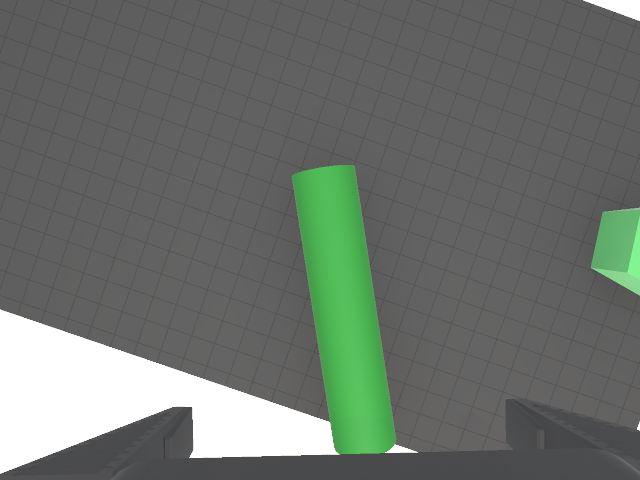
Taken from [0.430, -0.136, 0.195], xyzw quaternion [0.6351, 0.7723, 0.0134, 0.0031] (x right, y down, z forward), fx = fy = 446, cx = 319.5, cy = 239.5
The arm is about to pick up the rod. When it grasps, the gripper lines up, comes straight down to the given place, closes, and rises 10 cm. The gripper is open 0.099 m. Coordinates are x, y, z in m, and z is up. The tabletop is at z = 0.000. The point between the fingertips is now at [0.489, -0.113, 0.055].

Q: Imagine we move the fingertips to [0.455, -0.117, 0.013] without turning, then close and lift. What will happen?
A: It's held firmly, and lifts cleanly.

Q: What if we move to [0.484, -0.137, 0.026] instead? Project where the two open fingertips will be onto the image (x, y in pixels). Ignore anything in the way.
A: [154, 370] and [414, 364]
